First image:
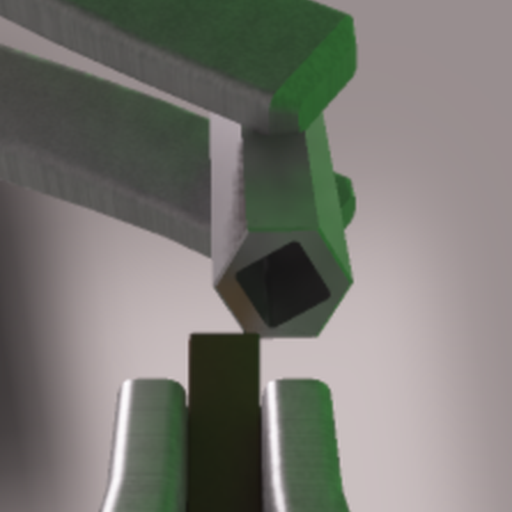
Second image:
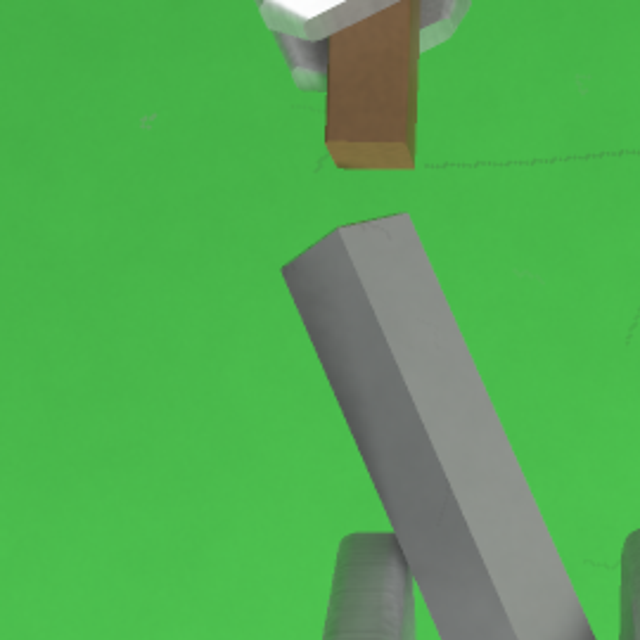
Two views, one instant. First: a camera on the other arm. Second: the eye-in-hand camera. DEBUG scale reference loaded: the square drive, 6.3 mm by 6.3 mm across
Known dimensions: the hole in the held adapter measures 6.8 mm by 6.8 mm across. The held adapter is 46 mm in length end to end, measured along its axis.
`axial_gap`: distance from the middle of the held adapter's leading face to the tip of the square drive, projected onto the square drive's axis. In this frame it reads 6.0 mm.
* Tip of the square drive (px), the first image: (224, 354)
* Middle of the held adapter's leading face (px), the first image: (283, 285)
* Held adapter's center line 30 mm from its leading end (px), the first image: (271, 163)
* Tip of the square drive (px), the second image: (370, 155)
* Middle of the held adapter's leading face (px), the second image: (348, 250)
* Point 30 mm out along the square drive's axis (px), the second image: (356, 536)
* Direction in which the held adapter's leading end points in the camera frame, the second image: [-0.40, -0.92, 0.05]
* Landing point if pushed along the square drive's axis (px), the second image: (351, 177)
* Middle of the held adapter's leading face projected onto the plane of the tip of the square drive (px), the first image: (284, 338)
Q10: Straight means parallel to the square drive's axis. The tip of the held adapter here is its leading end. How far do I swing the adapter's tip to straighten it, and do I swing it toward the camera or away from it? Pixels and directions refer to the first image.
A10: 25.7°, away from the camera
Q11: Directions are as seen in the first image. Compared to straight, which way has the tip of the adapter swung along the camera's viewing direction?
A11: Toward the camera
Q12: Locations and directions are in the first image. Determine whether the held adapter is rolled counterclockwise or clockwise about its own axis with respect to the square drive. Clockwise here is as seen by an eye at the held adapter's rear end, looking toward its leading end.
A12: Clockwise
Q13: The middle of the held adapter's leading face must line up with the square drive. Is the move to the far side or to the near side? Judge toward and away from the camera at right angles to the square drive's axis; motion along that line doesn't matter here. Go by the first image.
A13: Far side
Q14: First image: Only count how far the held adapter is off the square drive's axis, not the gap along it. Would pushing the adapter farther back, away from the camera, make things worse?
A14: No
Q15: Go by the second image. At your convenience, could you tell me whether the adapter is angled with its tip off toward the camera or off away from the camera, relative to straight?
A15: Away
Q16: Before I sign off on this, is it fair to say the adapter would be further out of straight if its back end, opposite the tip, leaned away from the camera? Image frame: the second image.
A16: No
